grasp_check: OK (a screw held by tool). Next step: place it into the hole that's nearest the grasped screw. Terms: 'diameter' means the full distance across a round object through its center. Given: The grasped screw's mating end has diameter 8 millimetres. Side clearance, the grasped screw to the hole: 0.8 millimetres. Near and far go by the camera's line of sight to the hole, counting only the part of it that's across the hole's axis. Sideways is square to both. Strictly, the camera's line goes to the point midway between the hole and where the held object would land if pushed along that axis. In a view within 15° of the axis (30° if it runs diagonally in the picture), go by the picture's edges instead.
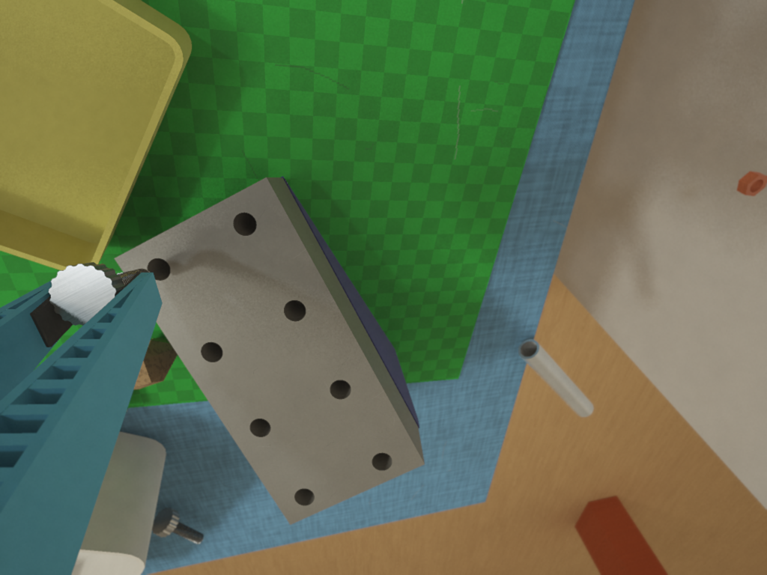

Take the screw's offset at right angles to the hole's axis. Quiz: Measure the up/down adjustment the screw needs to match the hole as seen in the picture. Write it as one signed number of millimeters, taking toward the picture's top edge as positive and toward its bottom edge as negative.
+0.7 mm
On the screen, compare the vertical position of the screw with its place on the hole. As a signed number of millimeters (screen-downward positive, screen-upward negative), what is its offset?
+0.7 mm
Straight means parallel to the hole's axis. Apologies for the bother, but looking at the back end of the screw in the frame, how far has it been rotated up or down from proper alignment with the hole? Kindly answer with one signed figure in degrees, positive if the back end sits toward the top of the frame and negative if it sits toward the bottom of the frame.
+3°
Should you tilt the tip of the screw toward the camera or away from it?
toward
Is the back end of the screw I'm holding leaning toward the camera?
Yes.
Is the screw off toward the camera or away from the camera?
away from the camera
